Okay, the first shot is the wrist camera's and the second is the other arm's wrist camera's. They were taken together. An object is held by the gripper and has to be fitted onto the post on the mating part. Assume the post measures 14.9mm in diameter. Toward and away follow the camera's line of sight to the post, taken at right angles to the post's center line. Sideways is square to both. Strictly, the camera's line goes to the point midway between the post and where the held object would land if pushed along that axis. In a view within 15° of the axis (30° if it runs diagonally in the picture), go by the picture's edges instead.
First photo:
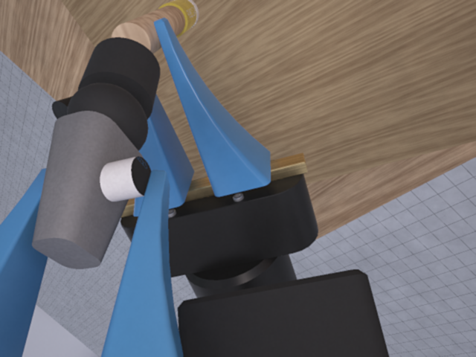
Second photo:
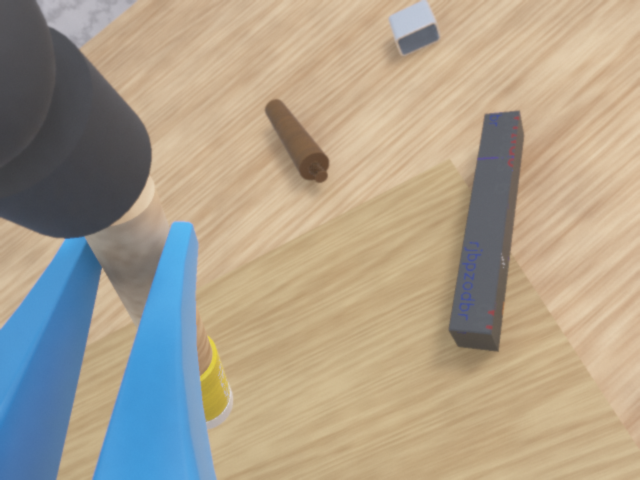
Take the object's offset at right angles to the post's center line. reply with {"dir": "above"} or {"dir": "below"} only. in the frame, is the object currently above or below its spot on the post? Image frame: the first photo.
{"dir": "below"}

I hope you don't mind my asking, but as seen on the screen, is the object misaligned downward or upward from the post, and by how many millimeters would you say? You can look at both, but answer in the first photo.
Downward, 5.4 mm

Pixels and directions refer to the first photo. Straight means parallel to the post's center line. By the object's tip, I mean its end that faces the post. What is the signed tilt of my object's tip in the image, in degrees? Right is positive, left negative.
-2°

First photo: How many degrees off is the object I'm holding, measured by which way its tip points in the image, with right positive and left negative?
-2°

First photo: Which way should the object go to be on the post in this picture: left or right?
left

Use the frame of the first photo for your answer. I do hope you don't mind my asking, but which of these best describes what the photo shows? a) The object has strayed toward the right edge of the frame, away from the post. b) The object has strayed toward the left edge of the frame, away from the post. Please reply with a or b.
a

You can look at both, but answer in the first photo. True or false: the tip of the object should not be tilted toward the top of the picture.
True

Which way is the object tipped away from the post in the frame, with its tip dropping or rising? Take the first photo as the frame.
rising
